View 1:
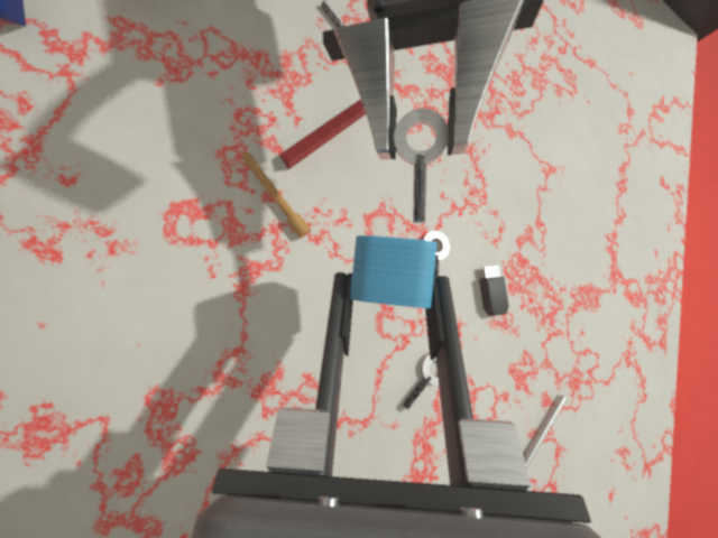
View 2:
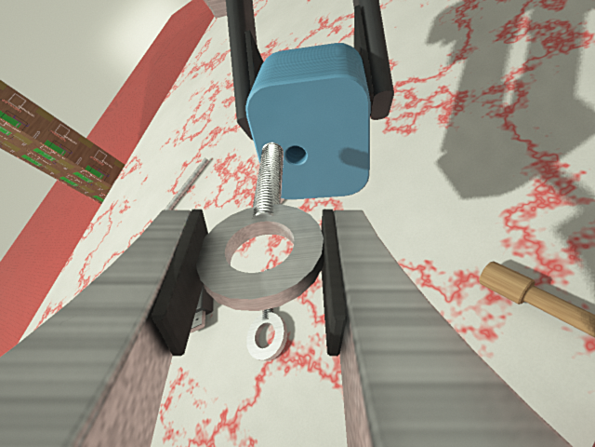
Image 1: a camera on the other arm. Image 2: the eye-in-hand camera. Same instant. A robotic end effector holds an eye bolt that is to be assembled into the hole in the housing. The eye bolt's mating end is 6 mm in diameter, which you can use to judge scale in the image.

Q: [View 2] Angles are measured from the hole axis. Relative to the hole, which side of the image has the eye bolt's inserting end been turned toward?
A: Left
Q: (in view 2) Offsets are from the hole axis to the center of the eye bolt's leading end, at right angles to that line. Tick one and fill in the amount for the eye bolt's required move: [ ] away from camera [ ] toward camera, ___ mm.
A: Away from camera, 5.5 mm
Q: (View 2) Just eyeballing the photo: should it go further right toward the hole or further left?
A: It should go further right.
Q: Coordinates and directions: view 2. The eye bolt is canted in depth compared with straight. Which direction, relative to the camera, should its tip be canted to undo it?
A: Toward the camera
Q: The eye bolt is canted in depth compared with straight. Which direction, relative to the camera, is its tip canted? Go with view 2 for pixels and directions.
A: Away from the camera
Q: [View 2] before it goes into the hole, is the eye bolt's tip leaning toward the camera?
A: no
